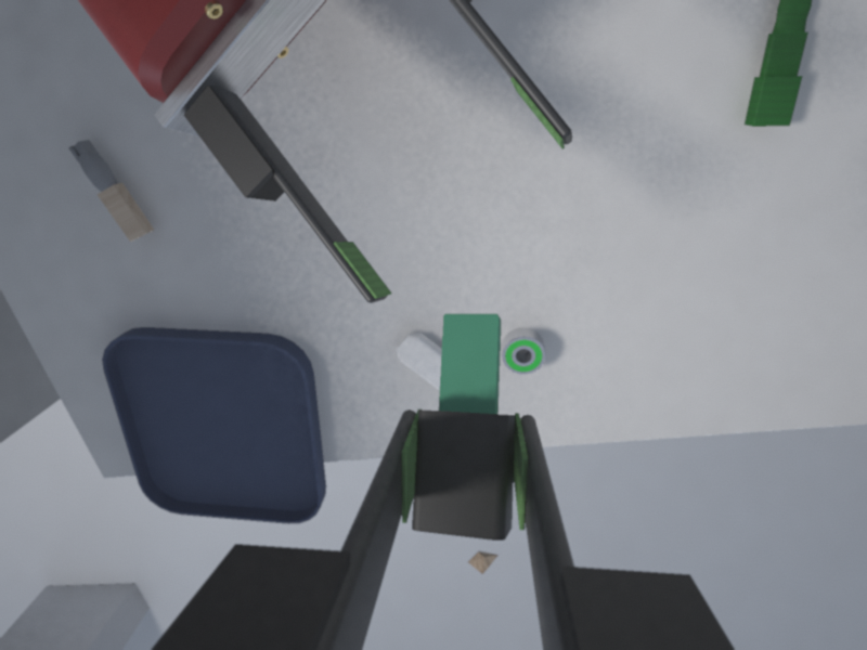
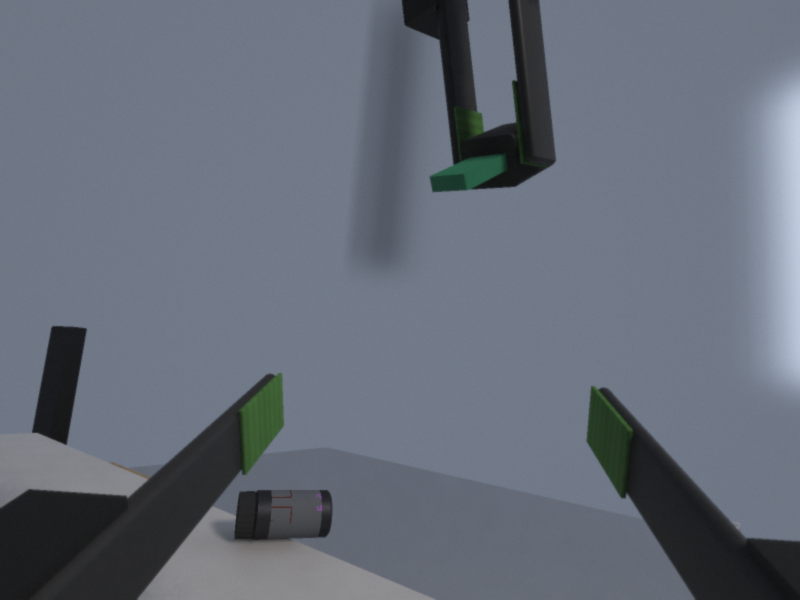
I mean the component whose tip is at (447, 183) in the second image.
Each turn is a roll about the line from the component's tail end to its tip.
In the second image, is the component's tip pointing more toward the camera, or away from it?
toward
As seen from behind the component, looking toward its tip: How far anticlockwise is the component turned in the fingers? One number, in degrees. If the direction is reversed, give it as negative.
10
